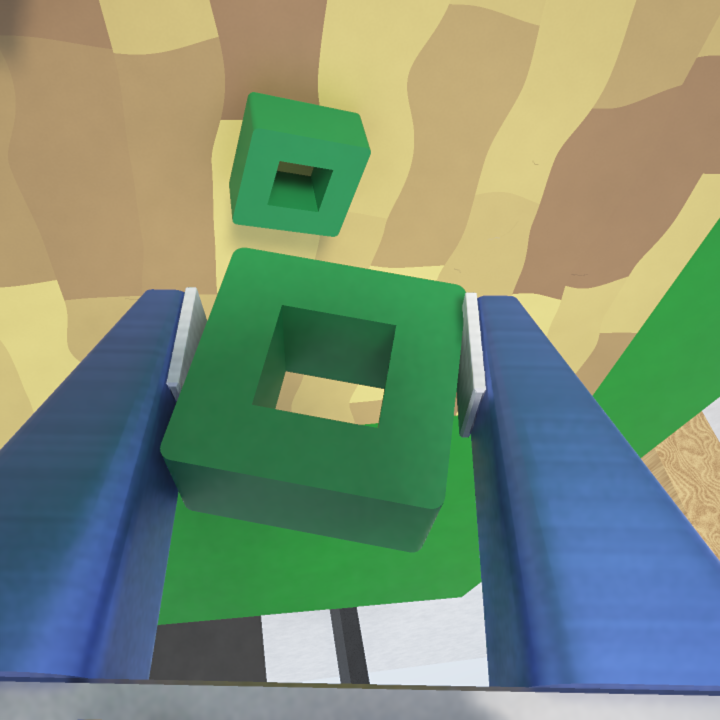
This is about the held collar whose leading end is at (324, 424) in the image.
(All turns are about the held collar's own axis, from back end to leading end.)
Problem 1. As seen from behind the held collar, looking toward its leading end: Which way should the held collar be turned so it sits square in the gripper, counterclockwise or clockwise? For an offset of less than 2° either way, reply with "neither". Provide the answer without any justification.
counterclockwise
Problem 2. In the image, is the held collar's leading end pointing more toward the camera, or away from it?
away
